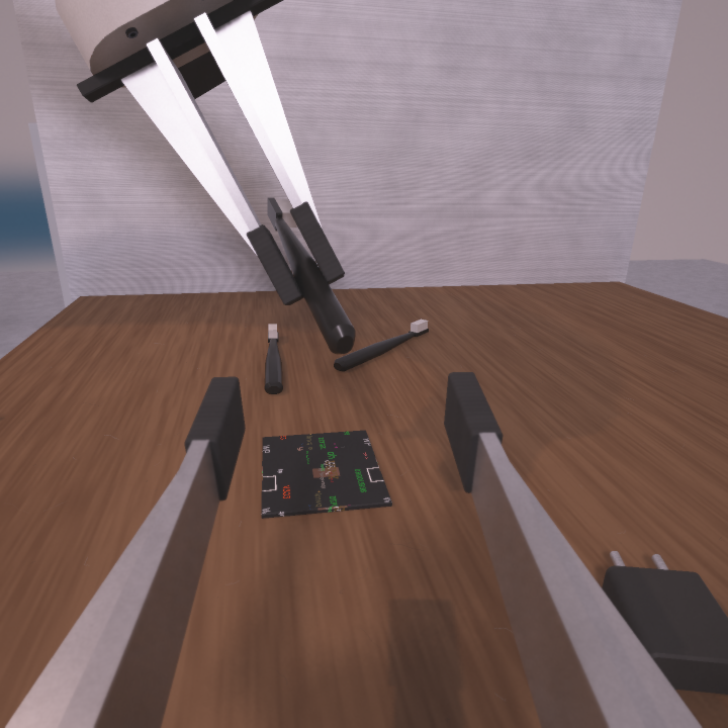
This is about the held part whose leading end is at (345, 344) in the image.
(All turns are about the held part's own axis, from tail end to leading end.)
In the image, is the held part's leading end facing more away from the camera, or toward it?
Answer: toward
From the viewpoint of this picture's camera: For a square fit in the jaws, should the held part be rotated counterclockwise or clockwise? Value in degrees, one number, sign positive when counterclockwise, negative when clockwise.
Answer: 28.6
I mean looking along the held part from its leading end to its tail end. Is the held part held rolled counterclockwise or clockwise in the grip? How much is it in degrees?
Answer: 28.6 degrees clockwise
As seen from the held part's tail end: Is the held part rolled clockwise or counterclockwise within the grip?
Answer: counterclockwise
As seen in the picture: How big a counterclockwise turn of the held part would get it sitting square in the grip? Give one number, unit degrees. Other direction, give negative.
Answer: 28.6
